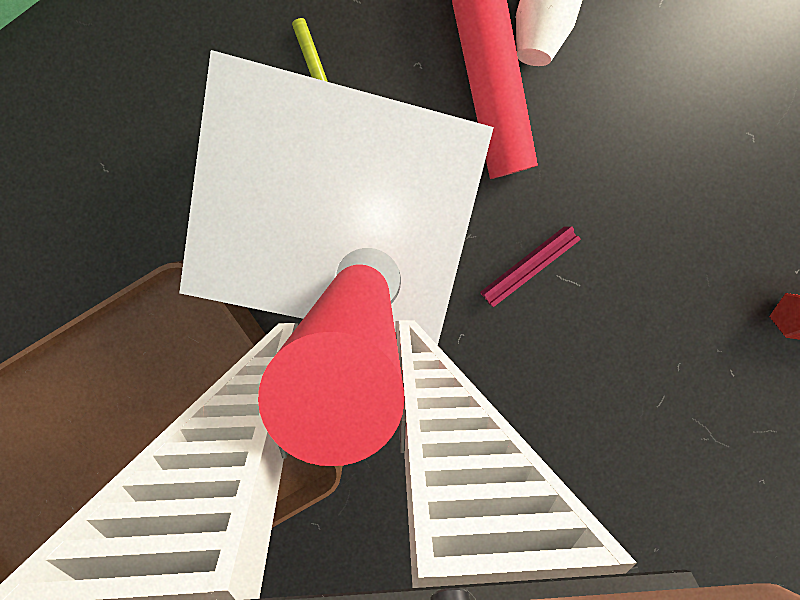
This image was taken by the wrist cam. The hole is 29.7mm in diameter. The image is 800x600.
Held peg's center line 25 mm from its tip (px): [357, 305]
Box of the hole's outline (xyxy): [334, 247, 400, 313]
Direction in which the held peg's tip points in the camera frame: [-0.07, -0.20, 0.98]
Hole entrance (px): [367, 281]
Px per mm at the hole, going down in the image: 2.2
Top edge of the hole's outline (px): [367, 247]

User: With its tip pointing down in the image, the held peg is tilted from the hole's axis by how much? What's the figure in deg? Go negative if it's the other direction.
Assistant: -0.1

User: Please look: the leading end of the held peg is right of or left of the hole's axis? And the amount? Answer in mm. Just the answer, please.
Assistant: 3.4 mm left

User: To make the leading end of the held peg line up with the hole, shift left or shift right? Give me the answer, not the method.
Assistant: Right
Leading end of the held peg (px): [360, 293]

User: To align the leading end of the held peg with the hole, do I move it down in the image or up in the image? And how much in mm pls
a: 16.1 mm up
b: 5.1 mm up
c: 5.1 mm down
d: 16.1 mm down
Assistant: b

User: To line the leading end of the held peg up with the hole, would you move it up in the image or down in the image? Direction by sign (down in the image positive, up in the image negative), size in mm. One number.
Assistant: -5.1
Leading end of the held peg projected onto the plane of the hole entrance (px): [360, 292]
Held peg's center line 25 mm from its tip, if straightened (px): [357, 305]

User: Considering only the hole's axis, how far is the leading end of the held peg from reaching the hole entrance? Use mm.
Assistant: Can't tell exactly from nearly end-on: probably 0 to 14 mm. A side view would help.
